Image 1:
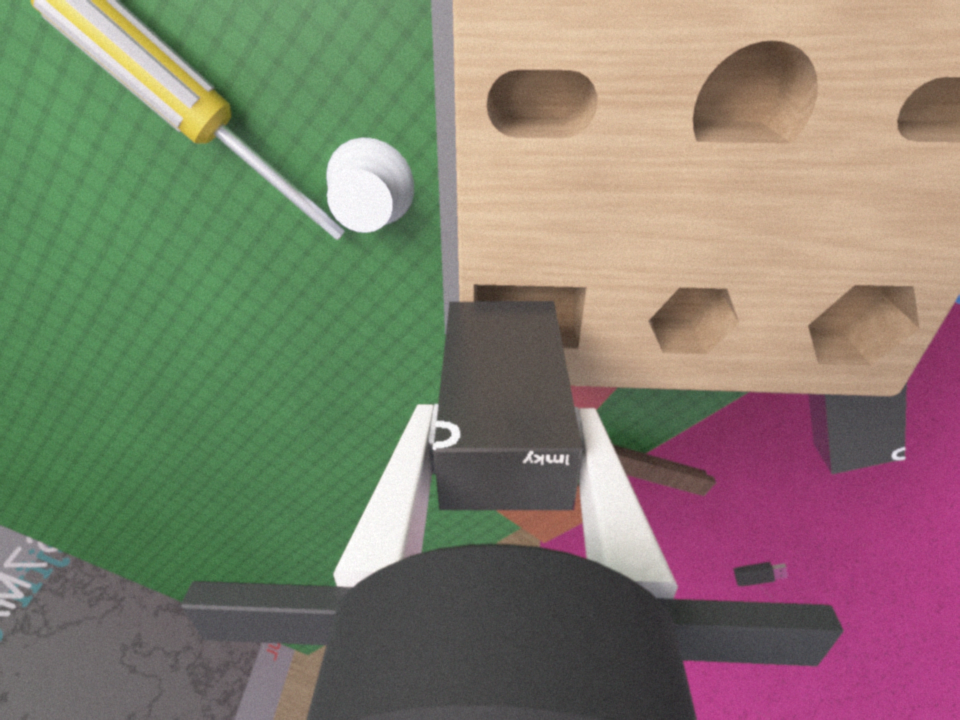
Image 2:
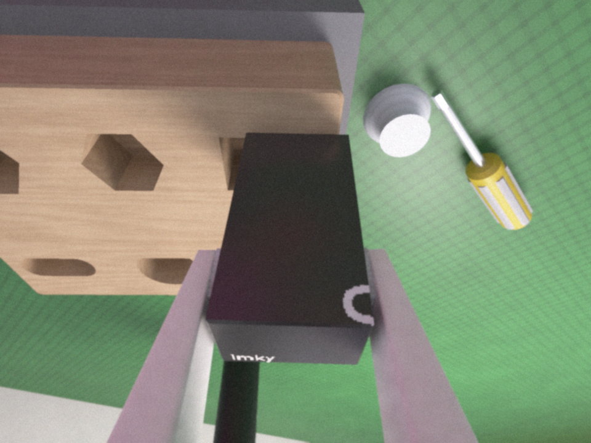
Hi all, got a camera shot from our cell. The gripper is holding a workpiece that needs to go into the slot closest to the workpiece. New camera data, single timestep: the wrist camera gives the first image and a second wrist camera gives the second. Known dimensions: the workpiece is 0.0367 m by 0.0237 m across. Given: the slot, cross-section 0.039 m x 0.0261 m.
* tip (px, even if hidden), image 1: (501, 328)
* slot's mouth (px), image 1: (527, 317)
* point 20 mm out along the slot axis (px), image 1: (529, 350)
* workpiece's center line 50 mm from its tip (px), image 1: (504, 422)
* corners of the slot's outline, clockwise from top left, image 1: (473, 284), (586, 287), (578, 348), (473, 345)
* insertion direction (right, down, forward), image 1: [0.05, -0.60, 0.80]
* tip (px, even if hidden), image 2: (297, 159)
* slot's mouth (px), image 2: (273, 166)
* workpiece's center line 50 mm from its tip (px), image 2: (292, 267)
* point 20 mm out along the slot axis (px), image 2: (271, 201)
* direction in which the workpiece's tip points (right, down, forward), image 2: [0.03, -0.75, 0.66]
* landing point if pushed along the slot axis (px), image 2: (297, 157)
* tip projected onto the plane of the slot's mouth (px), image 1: (501, 327)
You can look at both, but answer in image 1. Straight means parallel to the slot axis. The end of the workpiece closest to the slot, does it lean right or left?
It leans left.
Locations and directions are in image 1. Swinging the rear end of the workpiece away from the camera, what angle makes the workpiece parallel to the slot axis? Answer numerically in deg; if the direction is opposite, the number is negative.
1
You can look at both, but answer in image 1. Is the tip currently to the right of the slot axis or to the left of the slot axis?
left
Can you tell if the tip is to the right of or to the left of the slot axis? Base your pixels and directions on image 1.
left
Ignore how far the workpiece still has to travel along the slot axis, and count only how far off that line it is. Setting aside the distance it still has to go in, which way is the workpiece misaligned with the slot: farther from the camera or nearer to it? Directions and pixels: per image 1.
Farther
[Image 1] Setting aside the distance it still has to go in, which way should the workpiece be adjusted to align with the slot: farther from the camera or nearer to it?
Nearer
